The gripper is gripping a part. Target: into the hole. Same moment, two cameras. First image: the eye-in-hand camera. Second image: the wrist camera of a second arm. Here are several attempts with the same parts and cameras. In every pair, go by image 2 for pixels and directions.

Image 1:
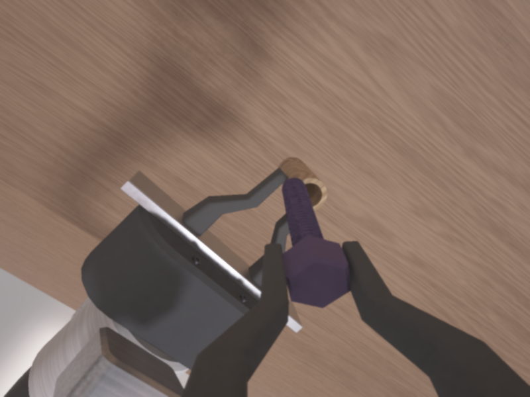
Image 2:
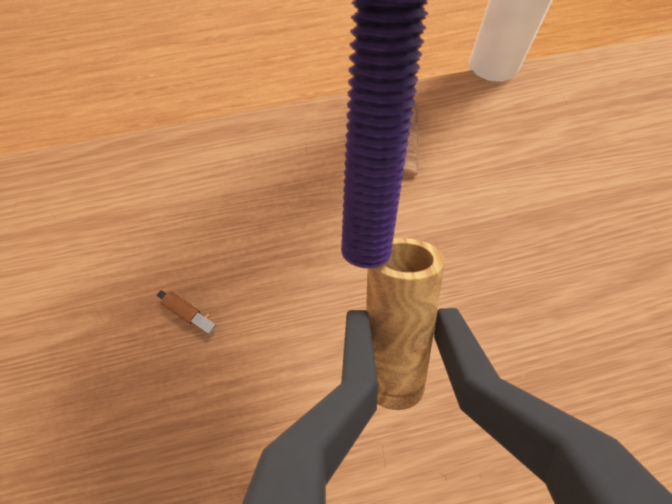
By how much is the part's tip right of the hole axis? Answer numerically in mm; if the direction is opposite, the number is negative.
-9.5

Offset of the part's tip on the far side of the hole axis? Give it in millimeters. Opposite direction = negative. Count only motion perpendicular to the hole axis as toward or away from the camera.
-4.5
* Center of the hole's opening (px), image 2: (405, 256)

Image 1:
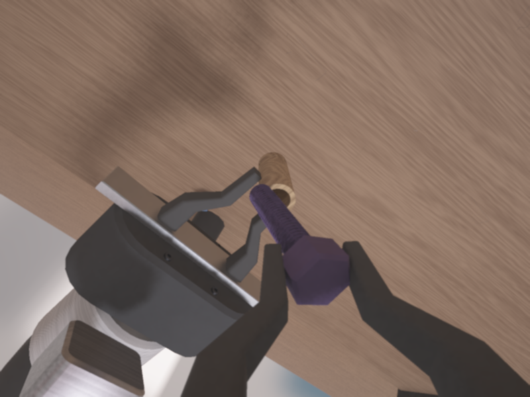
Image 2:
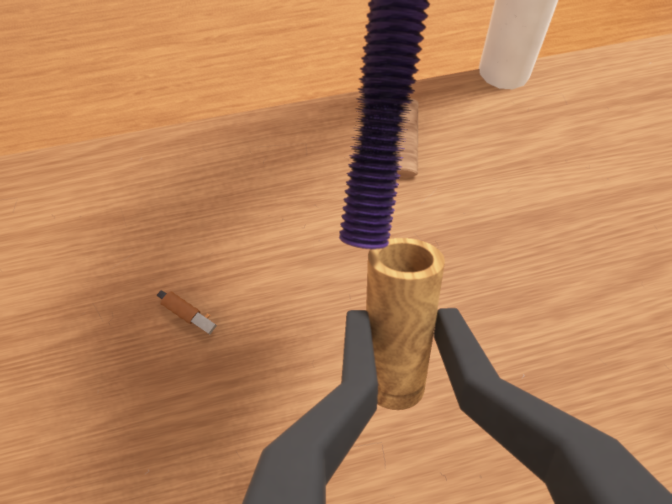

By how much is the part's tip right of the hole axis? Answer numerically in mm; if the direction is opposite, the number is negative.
-10.2

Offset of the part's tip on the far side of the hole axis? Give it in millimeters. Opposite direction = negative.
-3.8
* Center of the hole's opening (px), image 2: (405, 256)

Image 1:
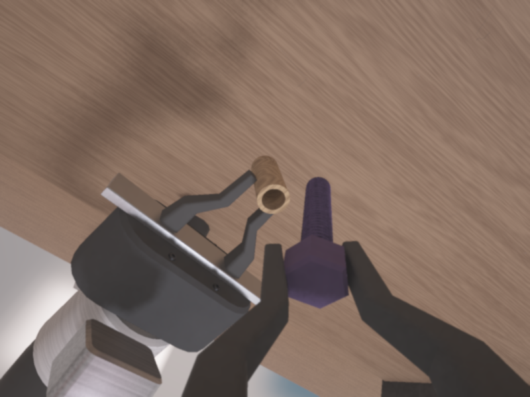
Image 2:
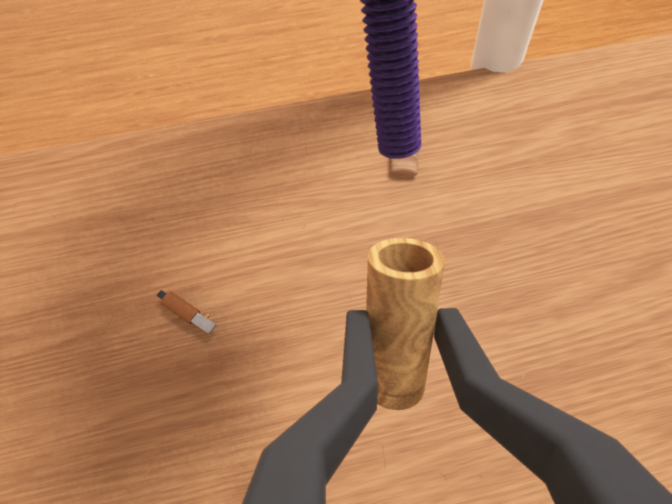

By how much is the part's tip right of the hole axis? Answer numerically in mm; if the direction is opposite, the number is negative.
-3.8

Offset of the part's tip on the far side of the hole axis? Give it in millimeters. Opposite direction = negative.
24.4
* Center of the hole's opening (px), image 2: (405, 256)

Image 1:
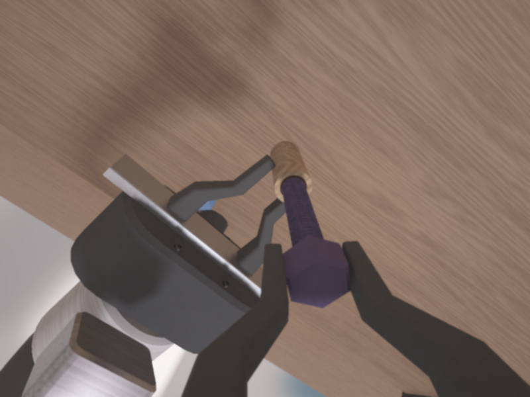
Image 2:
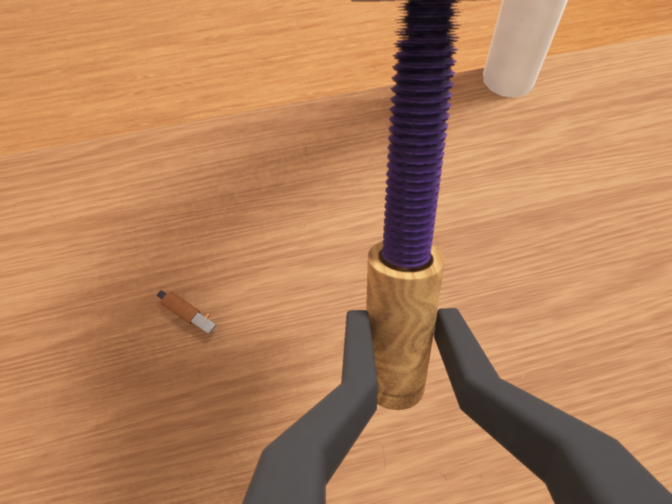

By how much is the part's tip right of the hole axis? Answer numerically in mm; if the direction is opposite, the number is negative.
0.0

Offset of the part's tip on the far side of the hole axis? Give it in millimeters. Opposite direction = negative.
0.0
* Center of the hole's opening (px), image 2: (405, 256)

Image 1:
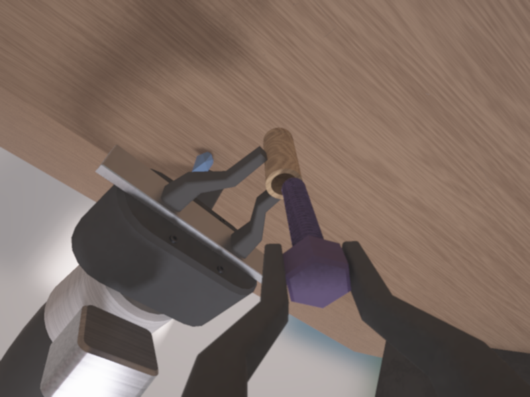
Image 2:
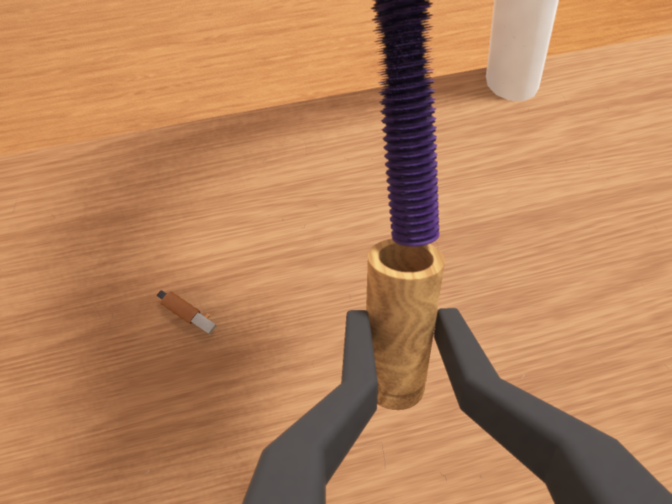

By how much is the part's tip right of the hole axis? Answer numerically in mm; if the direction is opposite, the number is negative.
1.8

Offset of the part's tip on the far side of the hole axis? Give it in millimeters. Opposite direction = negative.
3.8
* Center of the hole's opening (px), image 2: (405, 256)
